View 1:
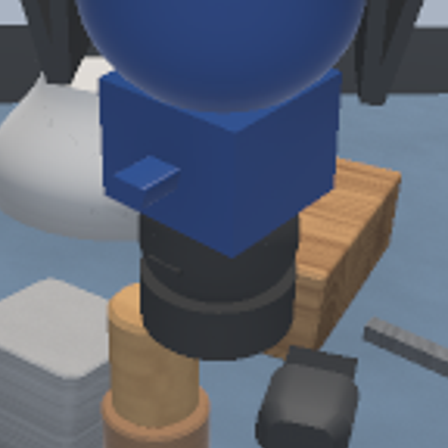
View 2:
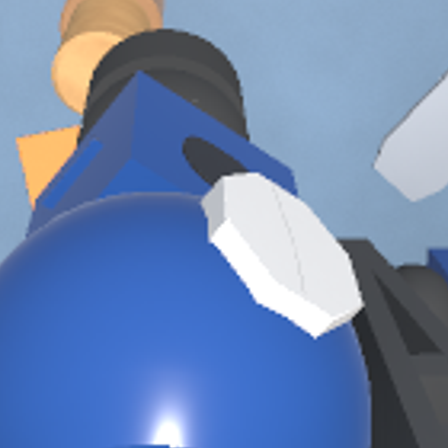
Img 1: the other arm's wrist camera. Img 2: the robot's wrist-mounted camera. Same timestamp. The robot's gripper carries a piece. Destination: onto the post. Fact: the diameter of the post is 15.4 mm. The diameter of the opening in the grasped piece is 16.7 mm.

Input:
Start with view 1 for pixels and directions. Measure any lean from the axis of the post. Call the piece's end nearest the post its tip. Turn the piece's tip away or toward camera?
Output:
toward

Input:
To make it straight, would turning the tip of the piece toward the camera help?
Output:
Yes

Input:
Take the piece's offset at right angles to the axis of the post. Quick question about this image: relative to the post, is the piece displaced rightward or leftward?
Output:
It's displaced rightward.

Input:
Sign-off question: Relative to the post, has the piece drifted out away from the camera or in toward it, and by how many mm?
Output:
In toward the camera, 4.1 mm

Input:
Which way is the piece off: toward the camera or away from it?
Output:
Toward the camera, 4.1 mm.

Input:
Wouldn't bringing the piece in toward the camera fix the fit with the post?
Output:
No
